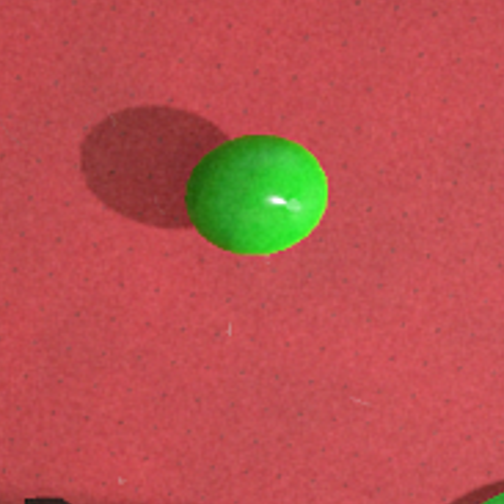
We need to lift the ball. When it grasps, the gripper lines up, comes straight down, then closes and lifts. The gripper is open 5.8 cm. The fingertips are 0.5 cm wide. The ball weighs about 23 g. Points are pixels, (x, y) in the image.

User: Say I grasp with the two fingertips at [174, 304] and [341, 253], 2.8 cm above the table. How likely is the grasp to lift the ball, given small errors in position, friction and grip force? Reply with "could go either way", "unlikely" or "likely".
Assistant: unlikely
